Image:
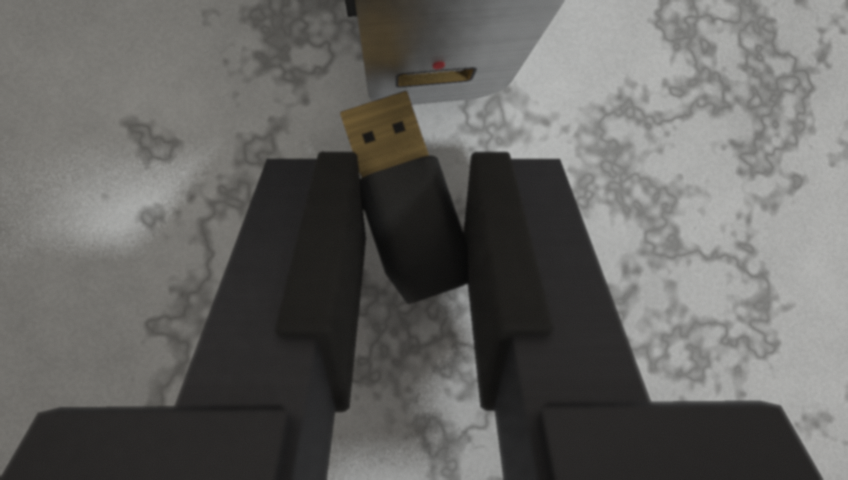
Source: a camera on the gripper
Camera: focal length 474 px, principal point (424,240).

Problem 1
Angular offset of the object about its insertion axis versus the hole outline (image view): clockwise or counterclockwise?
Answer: counterclockwise
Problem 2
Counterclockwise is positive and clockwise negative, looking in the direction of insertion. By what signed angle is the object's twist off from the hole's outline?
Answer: +3°
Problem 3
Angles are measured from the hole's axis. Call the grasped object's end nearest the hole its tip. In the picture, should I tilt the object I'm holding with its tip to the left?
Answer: No
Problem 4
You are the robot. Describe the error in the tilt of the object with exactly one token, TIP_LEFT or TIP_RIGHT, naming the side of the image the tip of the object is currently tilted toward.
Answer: TIP_LEFT
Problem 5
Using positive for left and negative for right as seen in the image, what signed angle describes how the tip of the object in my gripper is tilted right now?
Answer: 12°
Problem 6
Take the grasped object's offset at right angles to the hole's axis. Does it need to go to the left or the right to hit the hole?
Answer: right
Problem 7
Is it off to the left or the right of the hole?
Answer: left
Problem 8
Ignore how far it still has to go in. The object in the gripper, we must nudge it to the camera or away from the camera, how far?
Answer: To the camera, 1 mm.
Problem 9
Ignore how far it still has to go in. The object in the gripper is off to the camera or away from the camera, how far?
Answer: Away from the camera, 1 mm.
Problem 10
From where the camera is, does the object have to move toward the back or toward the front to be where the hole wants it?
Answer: front
